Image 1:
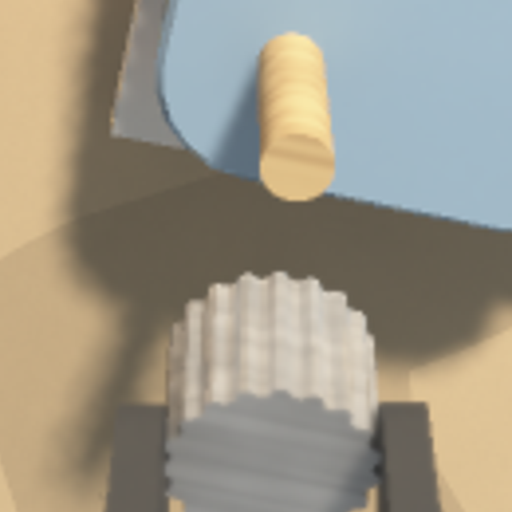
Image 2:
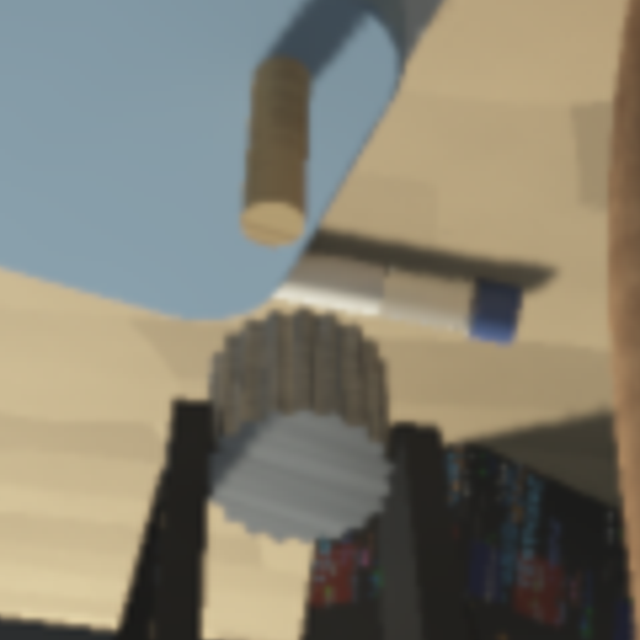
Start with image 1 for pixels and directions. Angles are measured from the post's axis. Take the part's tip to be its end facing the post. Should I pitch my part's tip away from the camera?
Yes.
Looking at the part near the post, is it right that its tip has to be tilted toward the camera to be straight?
No
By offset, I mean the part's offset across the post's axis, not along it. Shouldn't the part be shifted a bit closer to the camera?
Yes
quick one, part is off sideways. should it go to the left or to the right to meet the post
to the right
